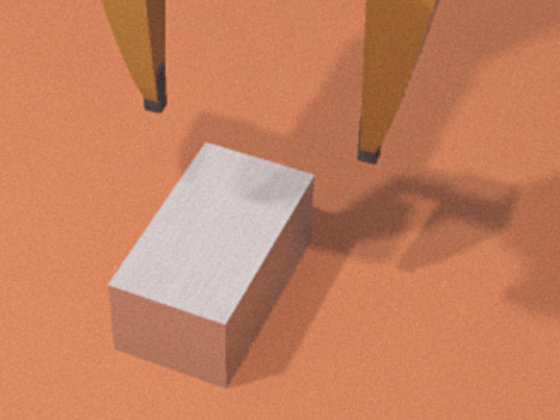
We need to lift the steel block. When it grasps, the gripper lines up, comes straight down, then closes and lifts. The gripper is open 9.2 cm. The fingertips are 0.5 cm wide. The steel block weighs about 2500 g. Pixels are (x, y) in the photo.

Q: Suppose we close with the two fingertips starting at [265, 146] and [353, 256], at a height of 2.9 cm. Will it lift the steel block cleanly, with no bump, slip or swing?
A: No
